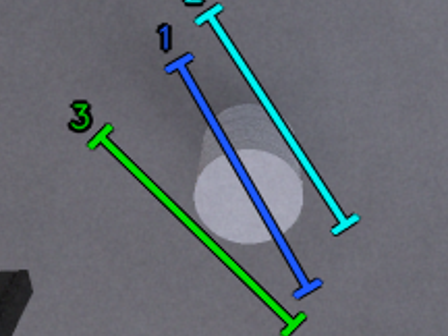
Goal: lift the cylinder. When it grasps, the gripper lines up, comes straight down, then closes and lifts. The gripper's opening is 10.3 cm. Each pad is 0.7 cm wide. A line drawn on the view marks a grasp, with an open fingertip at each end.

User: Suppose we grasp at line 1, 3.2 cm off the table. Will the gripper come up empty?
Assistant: No.
